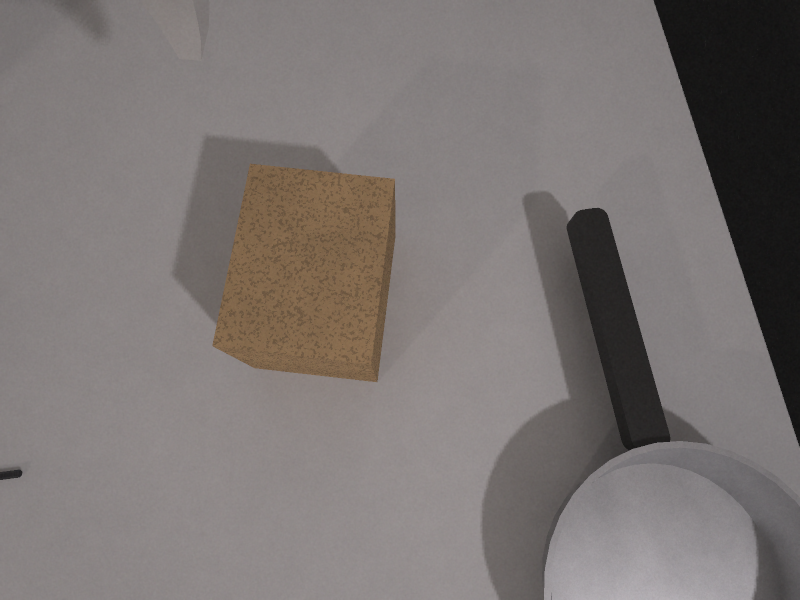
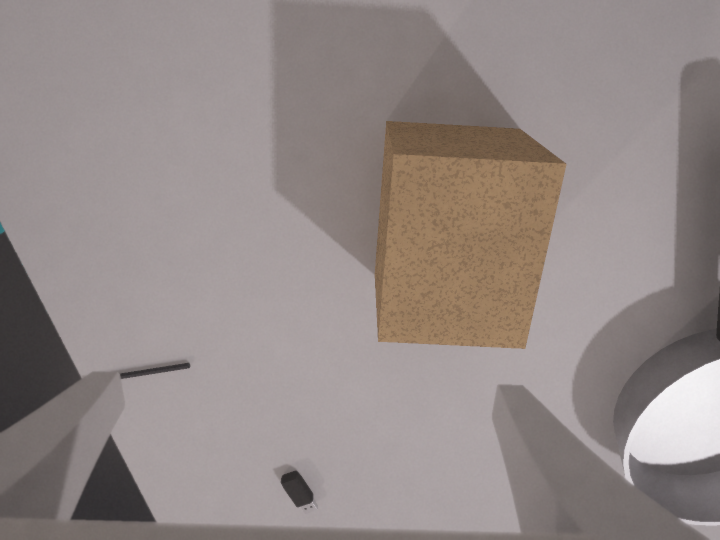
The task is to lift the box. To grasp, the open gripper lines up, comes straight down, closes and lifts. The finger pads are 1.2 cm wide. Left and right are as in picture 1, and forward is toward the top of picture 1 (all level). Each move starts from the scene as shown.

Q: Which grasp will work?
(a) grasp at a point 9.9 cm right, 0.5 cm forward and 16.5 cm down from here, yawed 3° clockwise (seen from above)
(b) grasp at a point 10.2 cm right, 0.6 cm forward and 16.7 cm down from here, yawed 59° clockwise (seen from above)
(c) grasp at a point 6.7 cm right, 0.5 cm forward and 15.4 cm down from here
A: (c)
